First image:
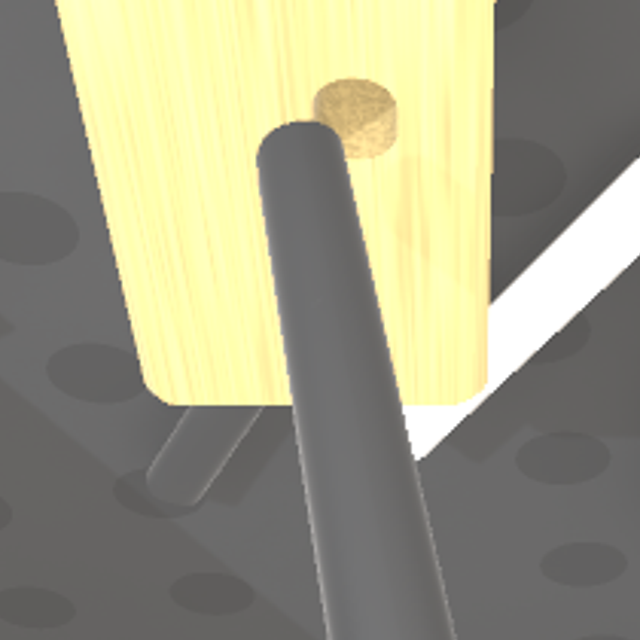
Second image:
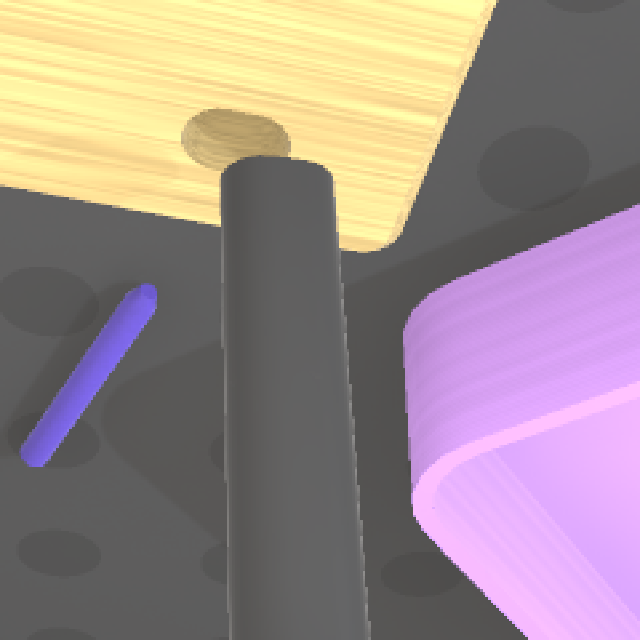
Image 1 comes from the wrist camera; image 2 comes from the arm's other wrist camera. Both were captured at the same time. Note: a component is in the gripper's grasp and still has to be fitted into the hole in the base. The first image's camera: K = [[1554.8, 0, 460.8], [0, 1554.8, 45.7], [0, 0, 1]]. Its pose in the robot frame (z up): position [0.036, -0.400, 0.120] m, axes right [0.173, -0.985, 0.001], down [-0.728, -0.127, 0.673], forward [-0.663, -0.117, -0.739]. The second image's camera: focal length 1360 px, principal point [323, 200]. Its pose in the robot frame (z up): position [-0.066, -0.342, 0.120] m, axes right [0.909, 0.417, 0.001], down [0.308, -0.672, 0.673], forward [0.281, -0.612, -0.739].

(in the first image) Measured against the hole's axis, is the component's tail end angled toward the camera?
yes
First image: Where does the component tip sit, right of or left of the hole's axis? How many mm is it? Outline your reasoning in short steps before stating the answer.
Tip at [301, 167], hole at [355, 119]
Gap along the axis ≈ 7.3 mm
Pushed straight in, it lands at [308, 93]
Its miss has a component of 48.7 px left
Scale that way ≈ 13.86 px/mm
Offset = 48.7 / 13.86 = 3.5 mm
So: left, 3.5 mm
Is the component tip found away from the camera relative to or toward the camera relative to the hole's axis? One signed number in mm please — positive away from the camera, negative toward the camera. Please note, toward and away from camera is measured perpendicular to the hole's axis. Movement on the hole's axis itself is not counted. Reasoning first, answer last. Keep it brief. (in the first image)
The first image: tip at [301, 167], hole at [355, 119]
The second image: tip at [277, 182], hole at [236, 143]
Let g be the gap along the axis, d the offset away from the first image's camera, and s the offset to the right in the first image
s ≈ -3.5 mm
In the first image it looks 3.5 mm out along the axis: 0.71 g + 0.7 d + 0.02 s = 3.5
In the second image it looks 3.1 mm across the axis (right is positive): -0.96 d - 0.27 s = 3.1
Solving: g = 7.2 mm, d = -2.2 mm
So: -2.2
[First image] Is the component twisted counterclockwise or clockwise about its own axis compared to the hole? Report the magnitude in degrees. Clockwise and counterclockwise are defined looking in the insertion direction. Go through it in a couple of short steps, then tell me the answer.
Across its tip, its midline runs from [257, 173] to [344, 162]
Matched to the hole, that would run from [257, 174] to [344, 161]
So it's rolled about 2° clockwise
So: clockwise, 2°
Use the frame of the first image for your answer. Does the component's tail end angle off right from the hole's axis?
yes
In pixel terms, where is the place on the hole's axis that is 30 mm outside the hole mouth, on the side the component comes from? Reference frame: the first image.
[329, 482]
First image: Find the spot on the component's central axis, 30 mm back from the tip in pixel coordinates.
[369, 526]
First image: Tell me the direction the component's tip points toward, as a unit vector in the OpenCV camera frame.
[-0.20, -0.57, 0.80]
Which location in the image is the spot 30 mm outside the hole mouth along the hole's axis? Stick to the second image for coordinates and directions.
[212, 461]
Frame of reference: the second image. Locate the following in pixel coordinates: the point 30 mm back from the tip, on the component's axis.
[297, 594]
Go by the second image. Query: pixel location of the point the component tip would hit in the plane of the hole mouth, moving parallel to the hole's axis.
[279, 118]
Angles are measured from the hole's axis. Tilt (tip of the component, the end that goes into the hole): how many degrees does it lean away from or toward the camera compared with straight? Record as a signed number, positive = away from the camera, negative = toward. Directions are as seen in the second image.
-13°
